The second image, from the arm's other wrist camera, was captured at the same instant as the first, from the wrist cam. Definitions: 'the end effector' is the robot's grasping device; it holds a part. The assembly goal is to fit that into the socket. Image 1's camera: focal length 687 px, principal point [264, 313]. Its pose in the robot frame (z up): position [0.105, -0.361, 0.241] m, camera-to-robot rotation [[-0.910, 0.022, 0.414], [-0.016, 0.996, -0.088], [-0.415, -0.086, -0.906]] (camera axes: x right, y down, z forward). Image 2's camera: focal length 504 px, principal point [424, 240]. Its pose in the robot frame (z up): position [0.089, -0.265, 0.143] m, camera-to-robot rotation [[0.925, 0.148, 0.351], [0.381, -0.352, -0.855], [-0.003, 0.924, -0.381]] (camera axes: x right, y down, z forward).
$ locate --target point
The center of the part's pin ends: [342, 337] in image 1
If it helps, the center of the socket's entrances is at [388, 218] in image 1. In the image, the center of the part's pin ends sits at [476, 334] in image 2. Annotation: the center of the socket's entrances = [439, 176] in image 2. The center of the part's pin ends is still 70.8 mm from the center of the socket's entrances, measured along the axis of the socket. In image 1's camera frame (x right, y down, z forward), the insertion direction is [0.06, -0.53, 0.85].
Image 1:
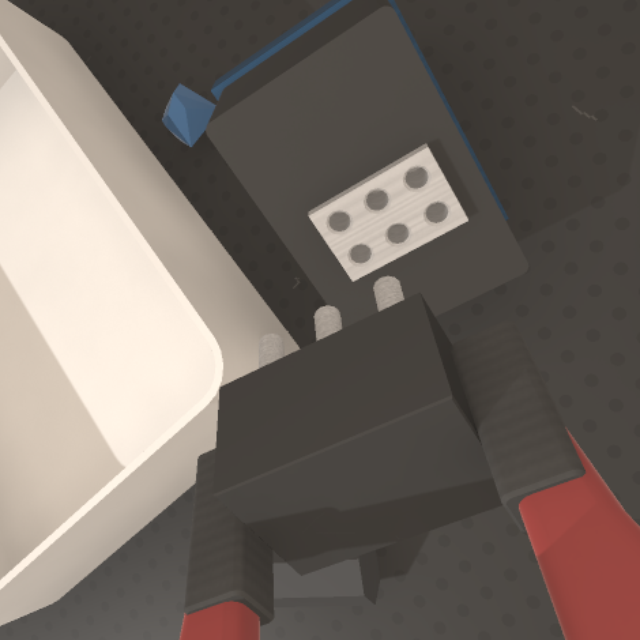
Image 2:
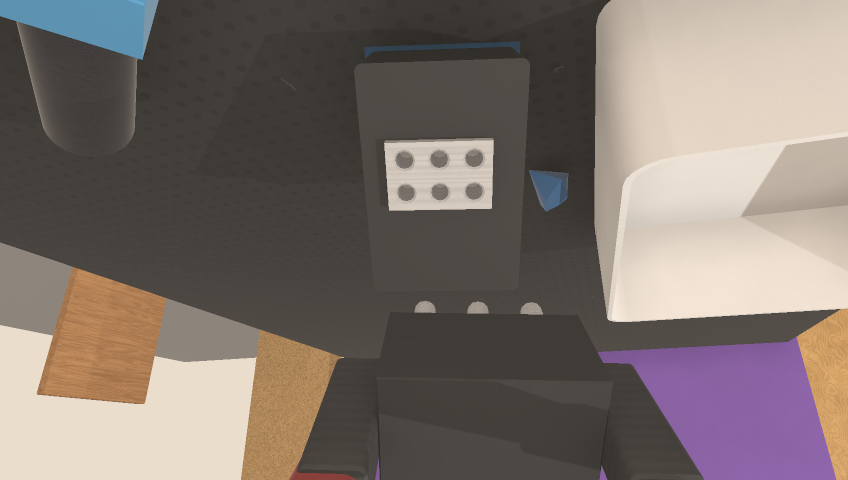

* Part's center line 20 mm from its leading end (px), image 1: [354, 415]
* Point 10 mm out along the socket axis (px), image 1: [391, 233]
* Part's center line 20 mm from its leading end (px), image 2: [483, 385]
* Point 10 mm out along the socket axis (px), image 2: [439, 186]
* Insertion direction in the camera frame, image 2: [0.04, -0.44, 0.90]
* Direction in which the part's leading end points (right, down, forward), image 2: [0.04, -0.33, 0.94]
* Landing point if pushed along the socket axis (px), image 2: [465, 214]
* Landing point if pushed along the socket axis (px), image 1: [333, 193]
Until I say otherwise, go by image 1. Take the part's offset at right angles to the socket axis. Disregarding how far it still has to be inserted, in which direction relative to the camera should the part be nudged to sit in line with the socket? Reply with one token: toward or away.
away
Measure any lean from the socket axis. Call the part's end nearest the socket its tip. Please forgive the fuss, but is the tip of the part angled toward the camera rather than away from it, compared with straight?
Yes
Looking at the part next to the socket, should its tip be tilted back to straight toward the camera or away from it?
Its tip should be tilted back away from the camera.
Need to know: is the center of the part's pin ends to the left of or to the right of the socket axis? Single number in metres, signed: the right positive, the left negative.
-0.0137
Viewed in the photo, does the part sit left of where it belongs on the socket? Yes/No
Yes
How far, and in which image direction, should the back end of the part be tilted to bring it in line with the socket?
3° to the left
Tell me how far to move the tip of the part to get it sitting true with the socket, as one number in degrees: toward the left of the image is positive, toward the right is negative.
-3°
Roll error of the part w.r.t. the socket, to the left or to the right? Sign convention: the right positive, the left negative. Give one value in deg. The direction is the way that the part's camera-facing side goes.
2
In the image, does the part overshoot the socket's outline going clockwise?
Yes.
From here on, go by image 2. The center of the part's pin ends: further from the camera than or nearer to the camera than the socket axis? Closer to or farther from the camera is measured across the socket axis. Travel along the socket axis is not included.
Further
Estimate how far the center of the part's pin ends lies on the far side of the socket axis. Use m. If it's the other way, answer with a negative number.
0.0146
